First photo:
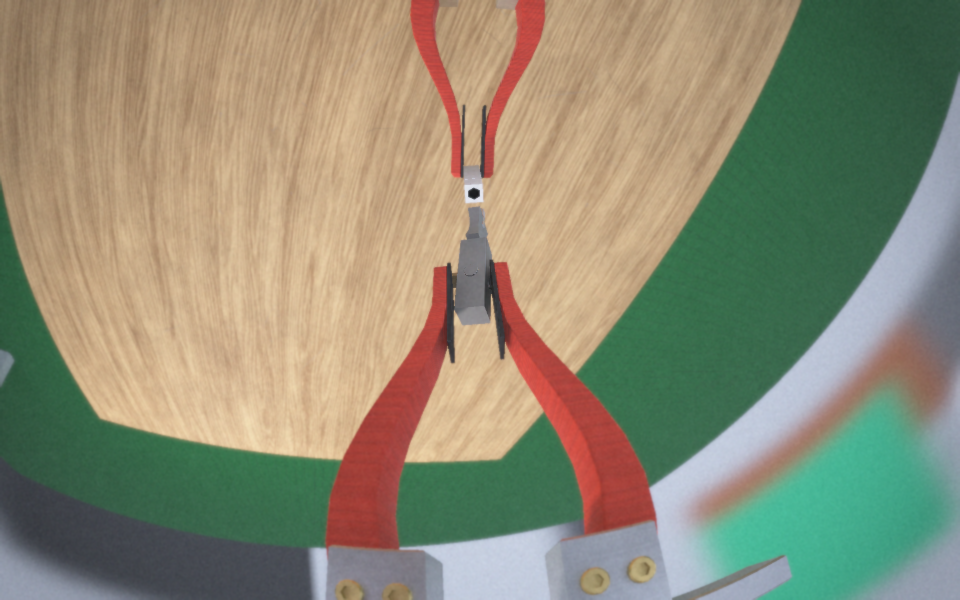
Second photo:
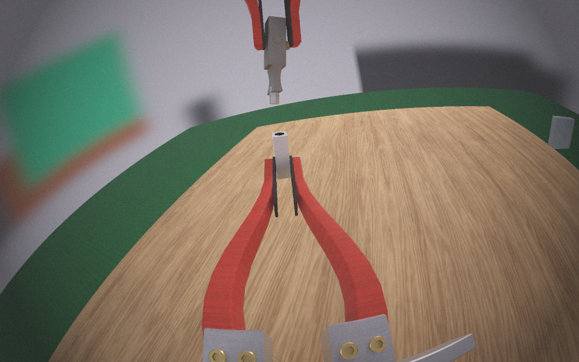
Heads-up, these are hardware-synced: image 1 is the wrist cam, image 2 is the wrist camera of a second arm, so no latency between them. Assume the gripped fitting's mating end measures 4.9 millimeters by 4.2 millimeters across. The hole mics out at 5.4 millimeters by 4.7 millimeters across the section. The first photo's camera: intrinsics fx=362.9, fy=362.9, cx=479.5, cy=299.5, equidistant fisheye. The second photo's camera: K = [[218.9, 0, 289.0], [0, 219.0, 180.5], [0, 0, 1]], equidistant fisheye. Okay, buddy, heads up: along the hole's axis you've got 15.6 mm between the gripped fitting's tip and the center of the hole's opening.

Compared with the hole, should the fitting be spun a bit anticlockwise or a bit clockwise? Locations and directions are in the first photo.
clockwise
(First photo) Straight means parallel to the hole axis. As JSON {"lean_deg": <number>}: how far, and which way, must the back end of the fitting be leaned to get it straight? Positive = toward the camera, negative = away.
{"lean_deg": 14.9}
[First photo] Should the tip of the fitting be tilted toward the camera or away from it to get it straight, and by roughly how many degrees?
Away from the camera, 14.9°
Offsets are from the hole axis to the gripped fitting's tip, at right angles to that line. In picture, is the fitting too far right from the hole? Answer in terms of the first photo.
Yes
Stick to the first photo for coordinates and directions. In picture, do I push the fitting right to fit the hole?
No
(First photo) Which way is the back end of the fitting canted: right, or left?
It's canted left.
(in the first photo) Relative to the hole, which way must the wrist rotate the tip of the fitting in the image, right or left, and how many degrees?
Left, 7.3 degrees
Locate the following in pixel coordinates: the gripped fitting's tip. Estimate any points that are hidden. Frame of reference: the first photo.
(478, 211)
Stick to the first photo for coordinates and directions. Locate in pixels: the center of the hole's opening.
(473, 193)
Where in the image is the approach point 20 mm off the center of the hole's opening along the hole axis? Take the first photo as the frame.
(476, 215)
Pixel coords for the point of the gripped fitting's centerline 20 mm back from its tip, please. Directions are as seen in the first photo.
(476, 251)
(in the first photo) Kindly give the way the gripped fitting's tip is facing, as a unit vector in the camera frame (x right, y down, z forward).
[0.04, -0.83, 0.56]
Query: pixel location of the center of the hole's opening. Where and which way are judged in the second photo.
(279, 134)
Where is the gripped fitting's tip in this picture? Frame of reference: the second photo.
(274, 104)
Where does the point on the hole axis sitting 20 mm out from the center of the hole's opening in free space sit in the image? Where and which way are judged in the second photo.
(275, 95)
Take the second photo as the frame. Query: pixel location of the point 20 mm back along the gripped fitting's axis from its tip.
(274, 65)
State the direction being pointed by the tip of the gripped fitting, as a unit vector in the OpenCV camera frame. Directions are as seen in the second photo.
[0.00, 0.97, 0.24]
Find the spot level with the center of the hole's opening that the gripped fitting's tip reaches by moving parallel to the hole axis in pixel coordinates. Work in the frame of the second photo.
(277, 133)
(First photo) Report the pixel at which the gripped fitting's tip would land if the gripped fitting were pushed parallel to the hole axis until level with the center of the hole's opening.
(476, 194)
